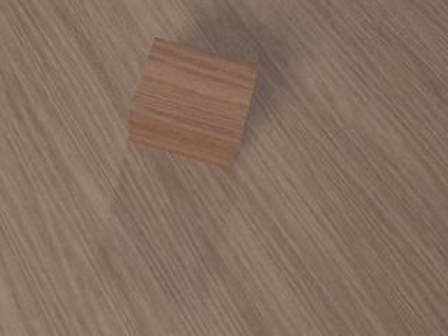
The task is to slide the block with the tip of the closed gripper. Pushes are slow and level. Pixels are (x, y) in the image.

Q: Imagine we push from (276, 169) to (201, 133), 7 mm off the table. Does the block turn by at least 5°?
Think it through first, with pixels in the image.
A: In the image, it goes mostly left.
The center of mass is at (191, 103). Projected to the push's height, it's at (189, 111).
The push's line passes below the center of mass.
Pushing left, below the center of mass, turns it clockwise.
Answer: Yes
